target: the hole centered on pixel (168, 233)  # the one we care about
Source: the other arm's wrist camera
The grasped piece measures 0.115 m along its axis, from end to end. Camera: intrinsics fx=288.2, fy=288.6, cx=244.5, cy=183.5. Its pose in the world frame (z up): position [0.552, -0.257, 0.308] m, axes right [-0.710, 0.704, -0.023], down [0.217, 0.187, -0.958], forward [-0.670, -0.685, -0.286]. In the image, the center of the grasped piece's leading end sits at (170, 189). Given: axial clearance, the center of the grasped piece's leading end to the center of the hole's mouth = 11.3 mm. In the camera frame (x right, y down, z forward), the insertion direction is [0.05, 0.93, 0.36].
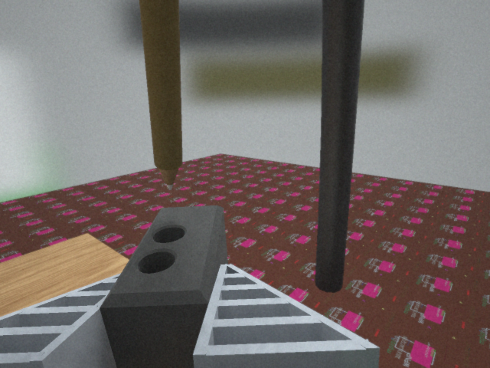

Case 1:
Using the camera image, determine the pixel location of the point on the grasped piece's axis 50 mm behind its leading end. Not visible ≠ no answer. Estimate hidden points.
(162, 54)
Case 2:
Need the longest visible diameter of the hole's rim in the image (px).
32 px
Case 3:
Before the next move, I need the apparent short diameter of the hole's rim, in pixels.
15 px
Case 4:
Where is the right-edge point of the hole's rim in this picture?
(184, 230)
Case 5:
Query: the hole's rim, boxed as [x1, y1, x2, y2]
[152, 225, 184, 241]
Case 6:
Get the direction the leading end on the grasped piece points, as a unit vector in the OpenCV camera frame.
[-0.11, 0.80, 0.59]
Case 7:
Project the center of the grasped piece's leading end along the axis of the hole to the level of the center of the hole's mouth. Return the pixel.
(174, 214)
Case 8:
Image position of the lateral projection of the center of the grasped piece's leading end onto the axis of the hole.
(164, 204)
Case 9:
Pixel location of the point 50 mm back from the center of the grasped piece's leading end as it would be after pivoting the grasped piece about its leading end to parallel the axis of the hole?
(148, 50)
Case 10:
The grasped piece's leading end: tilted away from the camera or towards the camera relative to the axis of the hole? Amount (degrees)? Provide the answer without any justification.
Away, 17°
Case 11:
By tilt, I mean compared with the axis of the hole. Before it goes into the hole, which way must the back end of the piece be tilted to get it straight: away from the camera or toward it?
The back end must be tilted 17° away from the camera.
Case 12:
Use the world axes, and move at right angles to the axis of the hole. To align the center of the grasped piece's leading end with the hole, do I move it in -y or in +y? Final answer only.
+y
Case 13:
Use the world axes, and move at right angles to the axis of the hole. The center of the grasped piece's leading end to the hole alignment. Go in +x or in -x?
+x
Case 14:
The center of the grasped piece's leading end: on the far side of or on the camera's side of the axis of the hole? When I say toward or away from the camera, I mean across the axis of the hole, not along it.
Far side
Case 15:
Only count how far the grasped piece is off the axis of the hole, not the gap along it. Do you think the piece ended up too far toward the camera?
No
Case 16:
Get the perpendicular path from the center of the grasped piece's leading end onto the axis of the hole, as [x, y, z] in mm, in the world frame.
[9.2, 11.5, -1.0]
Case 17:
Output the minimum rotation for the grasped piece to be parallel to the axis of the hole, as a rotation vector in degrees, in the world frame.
[17, -5, -1]
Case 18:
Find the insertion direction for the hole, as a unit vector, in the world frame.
[-0.07, -0.03, -1.00]
